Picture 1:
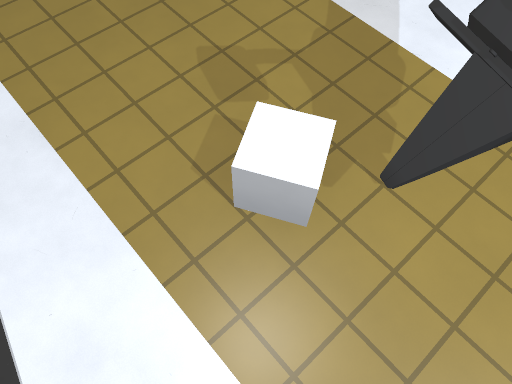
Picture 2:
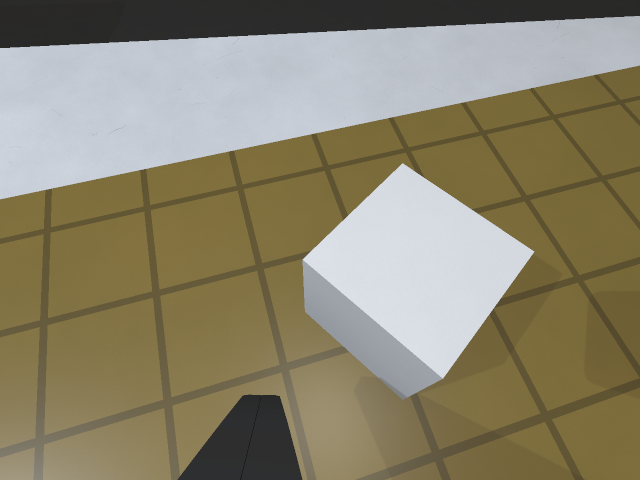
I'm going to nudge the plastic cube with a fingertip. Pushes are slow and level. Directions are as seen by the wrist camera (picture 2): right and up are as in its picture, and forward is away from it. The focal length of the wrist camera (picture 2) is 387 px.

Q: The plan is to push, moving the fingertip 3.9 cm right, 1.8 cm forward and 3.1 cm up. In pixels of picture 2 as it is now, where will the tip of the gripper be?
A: (386, 286)

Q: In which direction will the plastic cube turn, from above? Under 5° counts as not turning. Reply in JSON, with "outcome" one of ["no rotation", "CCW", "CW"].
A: {"outcome": "no rotation"}

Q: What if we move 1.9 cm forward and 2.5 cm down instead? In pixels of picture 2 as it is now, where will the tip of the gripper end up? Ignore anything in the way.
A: (270, 451)

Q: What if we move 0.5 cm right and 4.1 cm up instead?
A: (278, 258)

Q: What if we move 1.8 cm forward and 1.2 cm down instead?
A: (270, 413)

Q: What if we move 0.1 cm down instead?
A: (262, 403)
